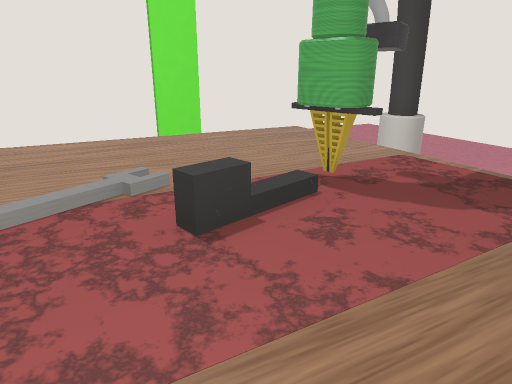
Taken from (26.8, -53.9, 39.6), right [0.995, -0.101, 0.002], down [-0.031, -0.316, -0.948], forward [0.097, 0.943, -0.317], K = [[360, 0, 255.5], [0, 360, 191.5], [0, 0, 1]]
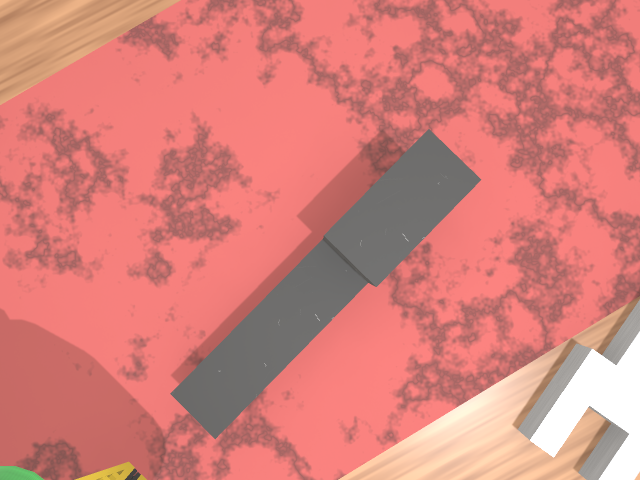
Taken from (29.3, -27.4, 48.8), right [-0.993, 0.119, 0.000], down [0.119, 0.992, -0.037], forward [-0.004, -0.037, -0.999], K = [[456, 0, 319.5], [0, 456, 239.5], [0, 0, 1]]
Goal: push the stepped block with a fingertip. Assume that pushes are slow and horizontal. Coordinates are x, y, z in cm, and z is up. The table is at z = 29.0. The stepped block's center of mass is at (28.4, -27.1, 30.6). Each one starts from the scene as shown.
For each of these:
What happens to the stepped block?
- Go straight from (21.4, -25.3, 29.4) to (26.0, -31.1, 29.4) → It slides, and turns counterclockwise by about 35° (seen from above).
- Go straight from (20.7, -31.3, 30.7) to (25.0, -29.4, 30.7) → It slides along with almost no turn.
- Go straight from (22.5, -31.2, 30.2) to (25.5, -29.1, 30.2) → It slides along with almost no turn.
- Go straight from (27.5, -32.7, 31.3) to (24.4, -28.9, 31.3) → It slides, and turns clockwise by about 25° (seen from above).
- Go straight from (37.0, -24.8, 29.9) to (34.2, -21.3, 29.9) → It slides, and turns counterclockwise by about 15° (seen from above).
